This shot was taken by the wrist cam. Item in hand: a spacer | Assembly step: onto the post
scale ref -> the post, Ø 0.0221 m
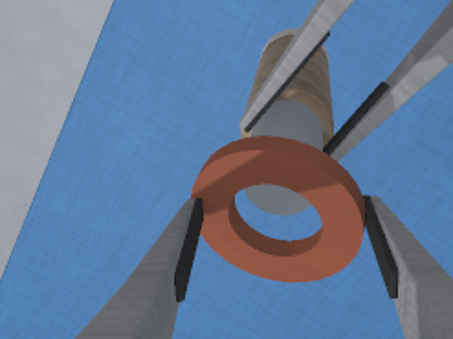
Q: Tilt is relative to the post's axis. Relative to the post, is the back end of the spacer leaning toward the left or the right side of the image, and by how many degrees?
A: Toward the left side, 9.2 degrees

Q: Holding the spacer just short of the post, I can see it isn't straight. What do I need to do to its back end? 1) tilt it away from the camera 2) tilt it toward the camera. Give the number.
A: 2

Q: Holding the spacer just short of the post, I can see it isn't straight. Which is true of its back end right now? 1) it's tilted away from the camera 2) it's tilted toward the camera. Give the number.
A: 1

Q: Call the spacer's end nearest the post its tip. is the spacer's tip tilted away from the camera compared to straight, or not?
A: no
